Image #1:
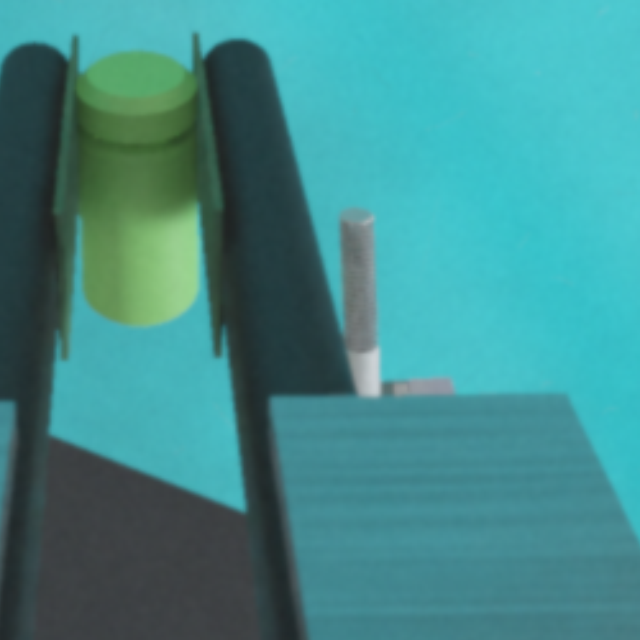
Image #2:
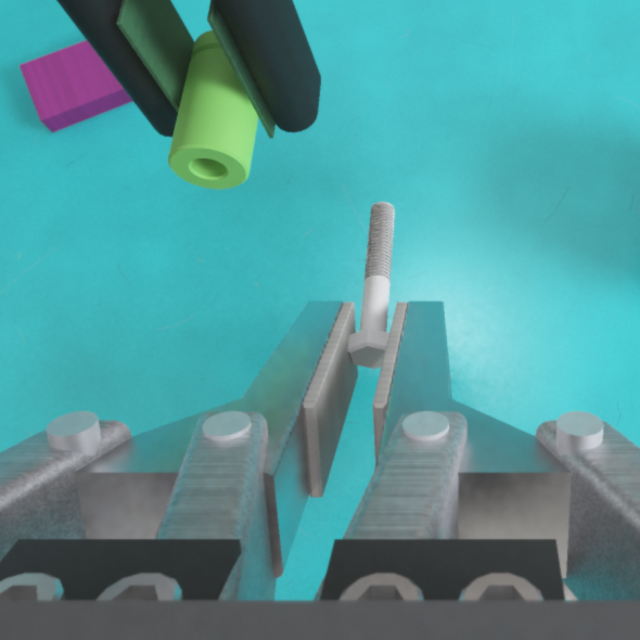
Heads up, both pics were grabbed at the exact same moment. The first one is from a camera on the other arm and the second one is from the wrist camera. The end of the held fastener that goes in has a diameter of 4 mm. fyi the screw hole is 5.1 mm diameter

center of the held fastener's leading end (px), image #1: (356, 214)
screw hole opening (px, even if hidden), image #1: (140, 287)
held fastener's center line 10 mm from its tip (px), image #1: (359, 300)
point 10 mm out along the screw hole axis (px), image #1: (141, 371)
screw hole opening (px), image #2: (208, 169)
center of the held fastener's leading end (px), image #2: (382, 209)
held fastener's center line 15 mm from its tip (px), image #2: (376, 282)
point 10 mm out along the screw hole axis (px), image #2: (197, 226)
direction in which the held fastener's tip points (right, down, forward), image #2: [-0.02, -0.78, 0.63]
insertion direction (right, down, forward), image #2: [0.00, -0.88, 0.48]
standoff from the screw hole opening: 0.5 mm
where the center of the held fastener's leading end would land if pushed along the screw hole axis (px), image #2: (382, 206)
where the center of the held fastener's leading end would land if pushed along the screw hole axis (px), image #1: (356, 210)
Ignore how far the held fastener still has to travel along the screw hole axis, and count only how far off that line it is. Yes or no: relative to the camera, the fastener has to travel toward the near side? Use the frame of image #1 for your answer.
Yes
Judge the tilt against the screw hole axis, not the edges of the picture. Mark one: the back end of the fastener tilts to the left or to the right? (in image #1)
right
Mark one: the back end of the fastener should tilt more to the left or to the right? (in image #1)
left
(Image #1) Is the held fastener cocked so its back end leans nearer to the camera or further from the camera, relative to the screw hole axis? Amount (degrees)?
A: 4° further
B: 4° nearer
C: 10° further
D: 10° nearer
D
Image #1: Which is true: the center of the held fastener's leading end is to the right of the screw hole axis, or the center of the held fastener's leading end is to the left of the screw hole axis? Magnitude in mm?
right, 23.0 mm
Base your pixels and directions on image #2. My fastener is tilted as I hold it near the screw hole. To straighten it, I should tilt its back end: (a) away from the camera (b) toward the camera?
a
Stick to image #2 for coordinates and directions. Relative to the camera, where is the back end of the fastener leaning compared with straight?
Toward the camera
